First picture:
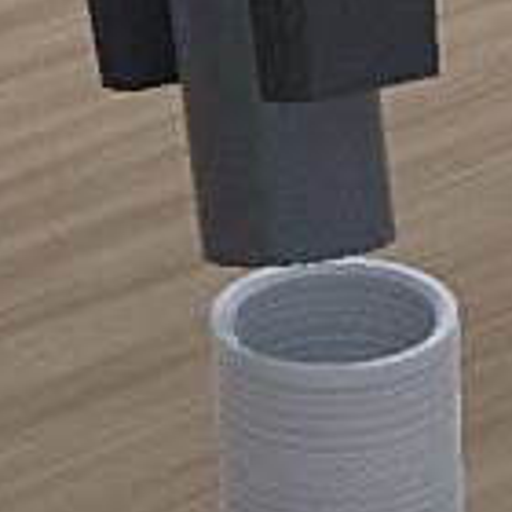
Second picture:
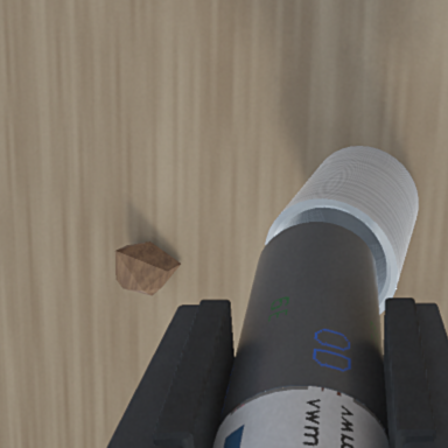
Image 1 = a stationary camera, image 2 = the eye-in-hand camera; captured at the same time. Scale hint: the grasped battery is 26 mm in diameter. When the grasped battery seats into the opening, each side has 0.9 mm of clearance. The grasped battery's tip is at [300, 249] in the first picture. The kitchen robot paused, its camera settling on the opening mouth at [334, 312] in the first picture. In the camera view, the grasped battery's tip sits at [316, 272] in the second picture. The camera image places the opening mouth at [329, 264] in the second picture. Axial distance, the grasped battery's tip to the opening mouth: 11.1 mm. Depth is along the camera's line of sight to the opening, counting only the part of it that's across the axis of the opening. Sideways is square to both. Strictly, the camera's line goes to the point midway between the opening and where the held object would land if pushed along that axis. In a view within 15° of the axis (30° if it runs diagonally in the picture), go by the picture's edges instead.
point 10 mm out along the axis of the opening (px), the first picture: [331, 246]
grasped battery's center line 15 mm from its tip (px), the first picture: [286, 138]
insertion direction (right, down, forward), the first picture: [-0.04, 0.85, 0.52]
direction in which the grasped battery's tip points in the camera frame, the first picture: [0.08, 0.96, 0.27]
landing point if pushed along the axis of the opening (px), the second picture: [331, 245]
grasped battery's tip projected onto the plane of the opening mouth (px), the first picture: [303, 323]
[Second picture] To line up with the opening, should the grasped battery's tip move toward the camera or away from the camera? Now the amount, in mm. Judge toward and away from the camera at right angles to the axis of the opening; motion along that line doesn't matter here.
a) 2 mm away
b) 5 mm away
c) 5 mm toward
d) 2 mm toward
b
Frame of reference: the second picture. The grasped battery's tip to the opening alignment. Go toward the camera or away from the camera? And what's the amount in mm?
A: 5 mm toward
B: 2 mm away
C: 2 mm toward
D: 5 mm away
D
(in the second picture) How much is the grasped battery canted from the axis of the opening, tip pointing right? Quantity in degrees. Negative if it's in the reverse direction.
-16.7
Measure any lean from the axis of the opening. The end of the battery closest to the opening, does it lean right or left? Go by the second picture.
It leans left.
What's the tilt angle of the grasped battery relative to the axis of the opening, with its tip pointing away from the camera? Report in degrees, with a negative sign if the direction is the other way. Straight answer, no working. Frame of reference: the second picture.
-0.1
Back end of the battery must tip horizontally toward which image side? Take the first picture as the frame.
Right
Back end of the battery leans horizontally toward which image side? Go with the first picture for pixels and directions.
Left
